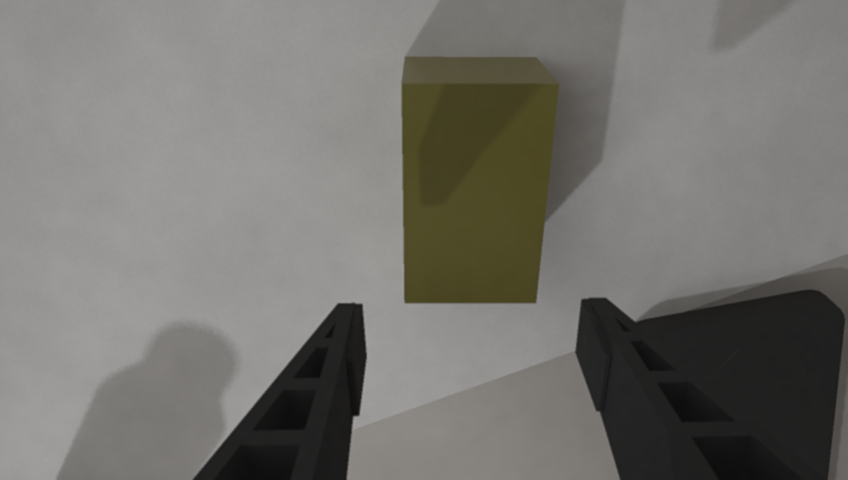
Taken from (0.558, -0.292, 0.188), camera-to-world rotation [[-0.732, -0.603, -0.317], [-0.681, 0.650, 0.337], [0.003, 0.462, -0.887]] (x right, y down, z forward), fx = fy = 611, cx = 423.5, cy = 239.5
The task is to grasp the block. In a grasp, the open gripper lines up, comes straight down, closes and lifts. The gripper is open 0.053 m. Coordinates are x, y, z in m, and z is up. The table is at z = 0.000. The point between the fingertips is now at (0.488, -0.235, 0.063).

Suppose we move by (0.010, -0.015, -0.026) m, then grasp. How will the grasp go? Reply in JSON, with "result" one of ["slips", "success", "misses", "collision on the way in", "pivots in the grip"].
{"result": "misses"}

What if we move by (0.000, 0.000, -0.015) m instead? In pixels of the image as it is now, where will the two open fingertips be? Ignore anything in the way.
(369, 297) and (565, 292)
